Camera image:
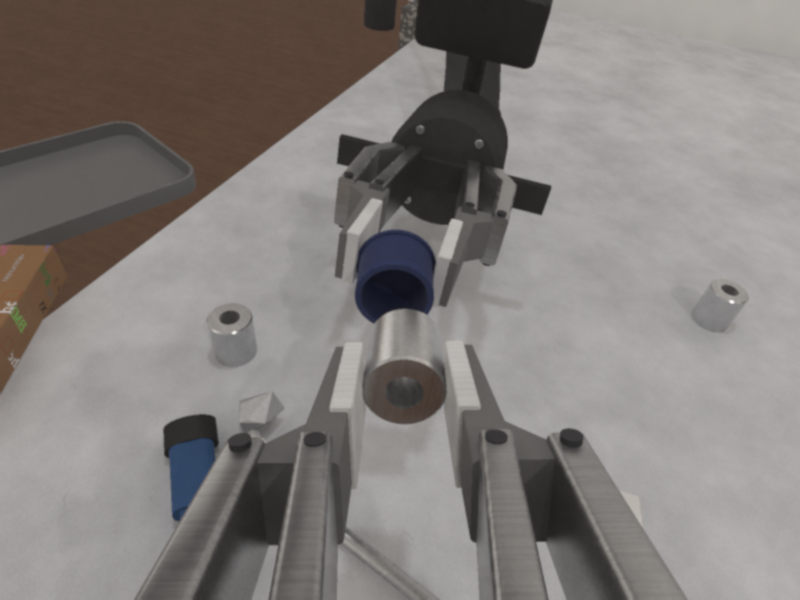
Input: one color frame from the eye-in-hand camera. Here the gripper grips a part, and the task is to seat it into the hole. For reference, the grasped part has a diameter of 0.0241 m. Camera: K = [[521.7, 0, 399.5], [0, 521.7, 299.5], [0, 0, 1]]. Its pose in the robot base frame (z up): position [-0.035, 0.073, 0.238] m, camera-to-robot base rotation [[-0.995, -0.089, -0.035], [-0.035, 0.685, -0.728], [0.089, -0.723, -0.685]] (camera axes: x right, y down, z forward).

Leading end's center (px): [405, 341]
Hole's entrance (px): [394, 298]
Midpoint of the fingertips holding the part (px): [404, 377]
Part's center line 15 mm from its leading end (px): [404, 367]
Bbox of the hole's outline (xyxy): [360, 269, 427, 324]
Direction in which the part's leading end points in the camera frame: [0.02, -0.46, 0.89]
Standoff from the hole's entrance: 25.8 mm
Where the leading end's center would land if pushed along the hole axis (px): [406, 297]

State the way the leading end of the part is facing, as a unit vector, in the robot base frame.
[-0.01, -0.96, -0.28]

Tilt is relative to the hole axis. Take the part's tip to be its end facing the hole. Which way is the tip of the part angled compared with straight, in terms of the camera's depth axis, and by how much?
Away from the camera, 8°

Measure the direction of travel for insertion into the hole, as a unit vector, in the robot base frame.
[0.00, -0.99, -0.15]

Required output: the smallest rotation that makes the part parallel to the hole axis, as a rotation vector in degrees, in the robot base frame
[-8, 0, 1]

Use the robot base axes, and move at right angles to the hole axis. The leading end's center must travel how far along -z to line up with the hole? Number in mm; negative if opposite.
0.9

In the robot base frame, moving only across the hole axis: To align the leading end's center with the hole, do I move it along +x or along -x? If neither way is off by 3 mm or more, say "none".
+x

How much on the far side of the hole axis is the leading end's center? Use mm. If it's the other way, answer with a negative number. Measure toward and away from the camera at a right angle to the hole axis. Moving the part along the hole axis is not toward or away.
-0.6
